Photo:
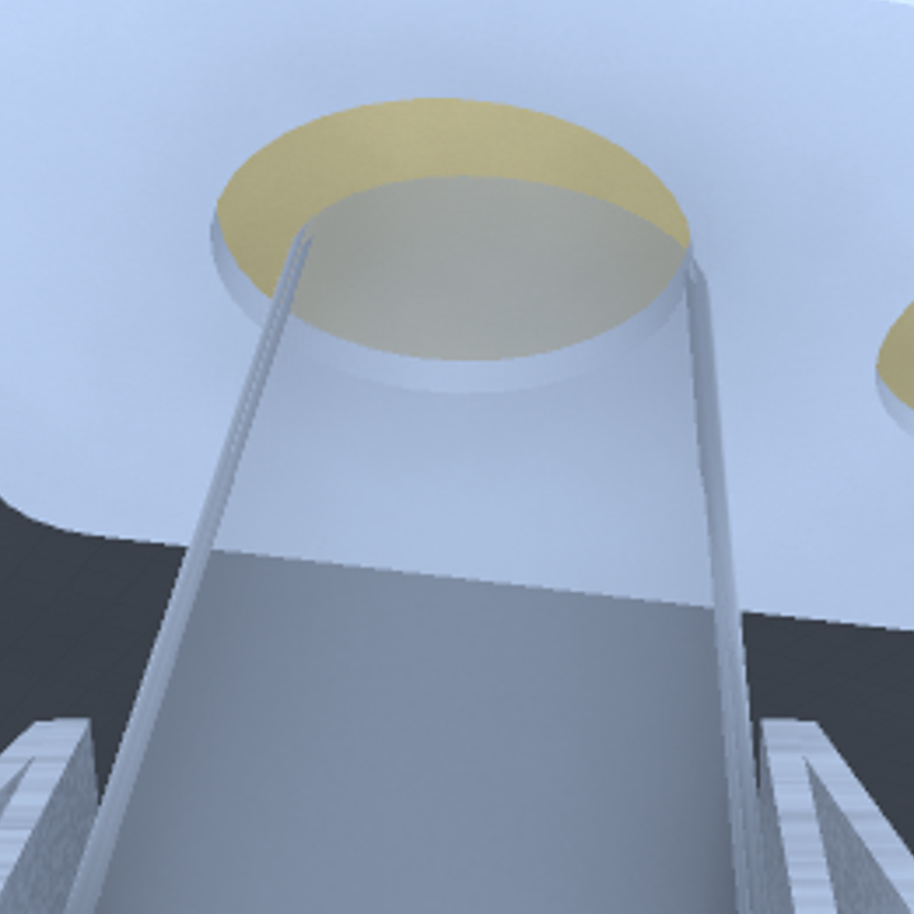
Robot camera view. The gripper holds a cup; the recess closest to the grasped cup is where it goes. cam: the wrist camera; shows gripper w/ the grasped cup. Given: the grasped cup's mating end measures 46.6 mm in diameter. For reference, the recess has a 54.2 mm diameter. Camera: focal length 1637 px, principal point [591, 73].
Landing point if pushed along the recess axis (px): [500, 254]
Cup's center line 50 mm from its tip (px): [442, 771]
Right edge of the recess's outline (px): [690, 274]
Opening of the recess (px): [453, 261]
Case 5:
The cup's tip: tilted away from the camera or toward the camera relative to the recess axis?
Toward
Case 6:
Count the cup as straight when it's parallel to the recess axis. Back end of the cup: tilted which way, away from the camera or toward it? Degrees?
Away from the camera, 6.8°
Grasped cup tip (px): [498, 293]
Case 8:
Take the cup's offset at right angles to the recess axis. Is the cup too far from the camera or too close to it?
Too close to the camera, by 2 mm.
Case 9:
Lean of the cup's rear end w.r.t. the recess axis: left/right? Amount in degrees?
Left, 3.3 degrees
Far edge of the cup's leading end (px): [491, 388]
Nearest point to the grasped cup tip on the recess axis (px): [450, 300]
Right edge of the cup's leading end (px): [707, 315]
